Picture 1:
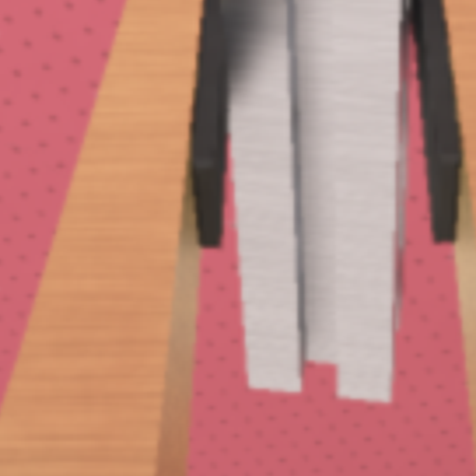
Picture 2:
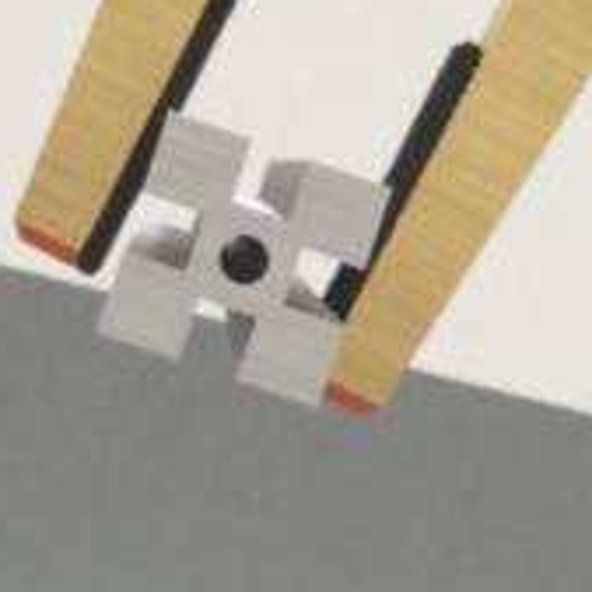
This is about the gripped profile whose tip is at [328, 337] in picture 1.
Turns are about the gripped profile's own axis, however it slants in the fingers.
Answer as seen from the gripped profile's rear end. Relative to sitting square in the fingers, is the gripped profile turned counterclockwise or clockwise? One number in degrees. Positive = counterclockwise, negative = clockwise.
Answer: -9
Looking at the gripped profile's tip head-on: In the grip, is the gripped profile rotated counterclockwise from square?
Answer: yes
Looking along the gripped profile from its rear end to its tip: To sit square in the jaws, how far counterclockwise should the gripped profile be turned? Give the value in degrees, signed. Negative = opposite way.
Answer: 9
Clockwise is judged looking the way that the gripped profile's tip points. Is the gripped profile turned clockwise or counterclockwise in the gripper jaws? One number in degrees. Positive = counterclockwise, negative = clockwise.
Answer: -9
